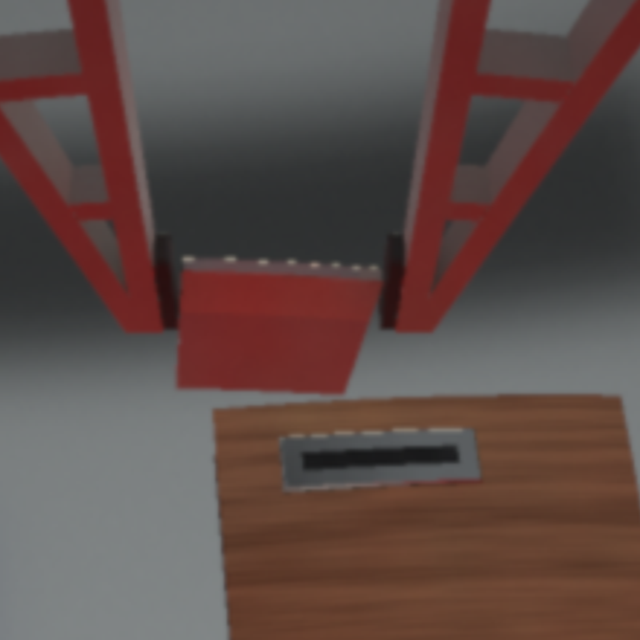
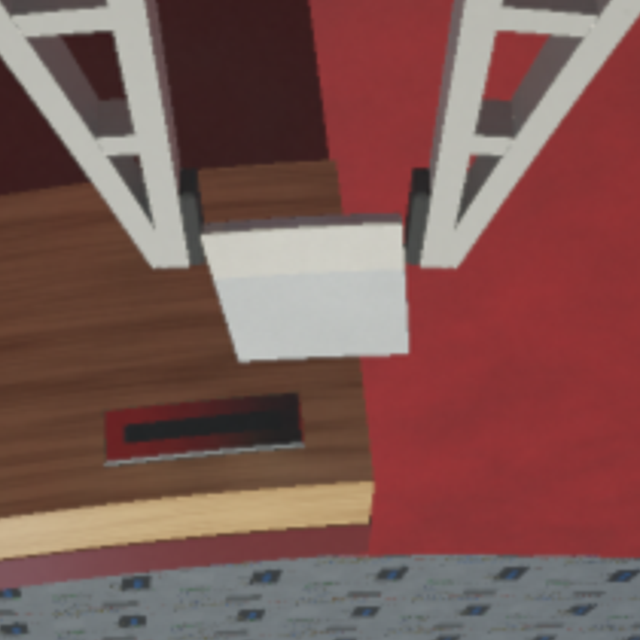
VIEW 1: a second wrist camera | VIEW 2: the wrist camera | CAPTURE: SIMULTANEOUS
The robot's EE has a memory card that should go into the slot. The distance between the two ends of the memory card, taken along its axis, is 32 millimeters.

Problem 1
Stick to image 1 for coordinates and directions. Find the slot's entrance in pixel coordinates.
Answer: x=381, y=457

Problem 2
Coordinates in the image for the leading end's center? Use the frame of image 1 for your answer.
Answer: x=260, y=386

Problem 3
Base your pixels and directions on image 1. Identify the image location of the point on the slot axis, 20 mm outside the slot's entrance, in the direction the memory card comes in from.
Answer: x=391, y=398

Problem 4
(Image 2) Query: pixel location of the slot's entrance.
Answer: x=202, y=426

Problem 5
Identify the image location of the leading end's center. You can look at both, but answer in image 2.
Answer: x=323, y=351

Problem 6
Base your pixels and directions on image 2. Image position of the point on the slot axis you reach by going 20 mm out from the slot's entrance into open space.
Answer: x=191, y=369

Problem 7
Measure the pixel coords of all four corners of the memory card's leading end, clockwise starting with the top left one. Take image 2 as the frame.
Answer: x=239, y=349, x=408, y=342, x=408, y=354, x=239, y=361

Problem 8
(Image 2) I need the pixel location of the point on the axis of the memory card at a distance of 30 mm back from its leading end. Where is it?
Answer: x=302, y=231

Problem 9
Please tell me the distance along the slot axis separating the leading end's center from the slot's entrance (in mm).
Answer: 24.2 mm

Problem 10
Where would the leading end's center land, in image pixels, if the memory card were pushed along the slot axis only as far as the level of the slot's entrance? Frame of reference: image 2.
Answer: x=321, y=422

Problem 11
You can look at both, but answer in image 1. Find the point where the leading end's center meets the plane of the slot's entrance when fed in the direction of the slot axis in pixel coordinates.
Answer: x=262, y=458

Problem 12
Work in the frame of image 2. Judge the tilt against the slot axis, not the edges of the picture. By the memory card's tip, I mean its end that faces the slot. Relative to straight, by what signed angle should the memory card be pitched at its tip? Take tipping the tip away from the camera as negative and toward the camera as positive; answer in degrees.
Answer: -2°

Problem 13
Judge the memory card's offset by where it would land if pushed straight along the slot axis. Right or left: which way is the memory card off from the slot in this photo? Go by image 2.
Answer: It's off to the right.

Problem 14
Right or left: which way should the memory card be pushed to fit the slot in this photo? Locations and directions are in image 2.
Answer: It should be pushed to the left.

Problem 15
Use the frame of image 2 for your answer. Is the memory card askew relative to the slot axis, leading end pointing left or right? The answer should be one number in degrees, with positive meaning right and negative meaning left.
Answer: 6

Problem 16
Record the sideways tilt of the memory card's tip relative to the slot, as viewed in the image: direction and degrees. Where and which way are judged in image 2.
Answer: Right, 6°

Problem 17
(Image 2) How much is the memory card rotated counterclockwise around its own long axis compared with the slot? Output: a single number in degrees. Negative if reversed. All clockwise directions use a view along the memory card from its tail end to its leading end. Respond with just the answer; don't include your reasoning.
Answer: -5

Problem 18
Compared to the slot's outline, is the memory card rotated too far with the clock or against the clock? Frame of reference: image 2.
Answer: with

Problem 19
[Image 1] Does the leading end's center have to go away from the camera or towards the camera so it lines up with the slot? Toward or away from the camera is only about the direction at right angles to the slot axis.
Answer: away

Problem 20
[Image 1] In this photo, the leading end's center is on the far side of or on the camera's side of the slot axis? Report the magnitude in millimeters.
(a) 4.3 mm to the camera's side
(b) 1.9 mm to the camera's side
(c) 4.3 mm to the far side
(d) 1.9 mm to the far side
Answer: b
